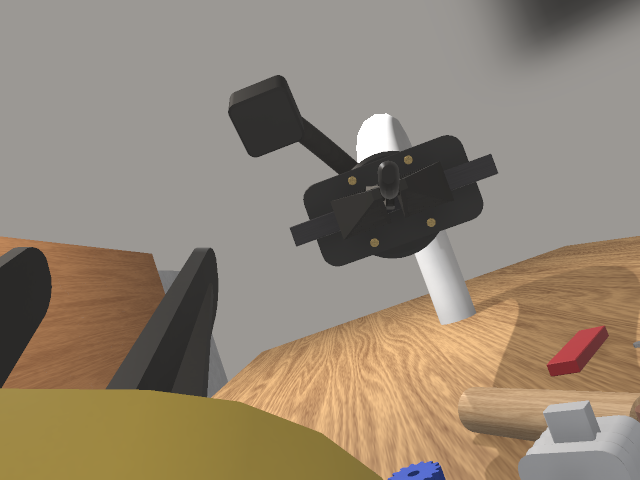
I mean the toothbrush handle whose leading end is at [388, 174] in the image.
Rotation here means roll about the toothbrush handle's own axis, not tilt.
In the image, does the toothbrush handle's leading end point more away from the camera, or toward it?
toward
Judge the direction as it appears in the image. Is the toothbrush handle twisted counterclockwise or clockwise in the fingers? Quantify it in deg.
clockwise, 17.1 deg
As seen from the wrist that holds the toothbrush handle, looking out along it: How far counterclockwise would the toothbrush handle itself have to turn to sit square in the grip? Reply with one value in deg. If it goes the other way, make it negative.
-17.1
